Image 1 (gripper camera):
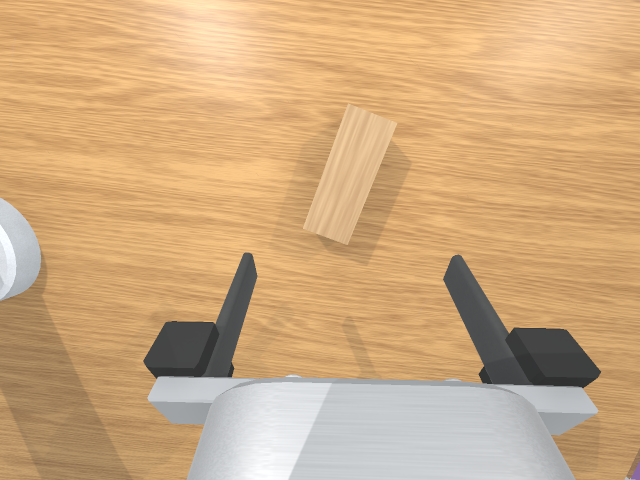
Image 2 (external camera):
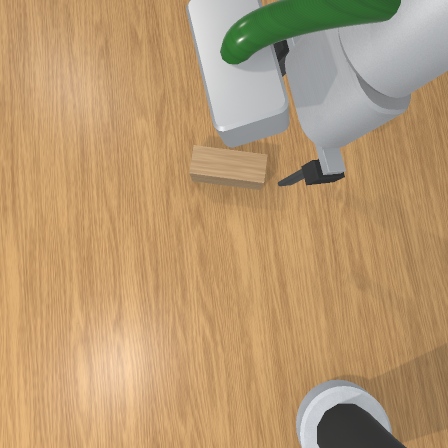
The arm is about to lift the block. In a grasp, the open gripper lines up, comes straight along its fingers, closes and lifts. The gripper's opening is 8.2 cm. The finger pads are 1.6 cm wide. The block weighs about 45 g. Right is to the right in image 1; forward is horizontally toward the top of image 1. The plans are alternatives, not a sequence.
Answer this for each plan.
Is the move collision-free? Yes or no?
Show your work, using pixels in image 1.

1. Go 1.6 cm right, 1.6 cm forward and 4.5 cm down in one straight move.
Path of the gripper's tip: (350, 266) to (371, 215)
Height above the table: 8.7 cm to 4.2 cm
Nothing is in the way.
Answer: Yes

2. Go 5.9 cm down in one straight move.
Path of the gripper's tip: (350, 266) to (342, 237)
Height above the table: 8.7 cm to 2.8 cm
Nothing is in the way.
Answer: Yes
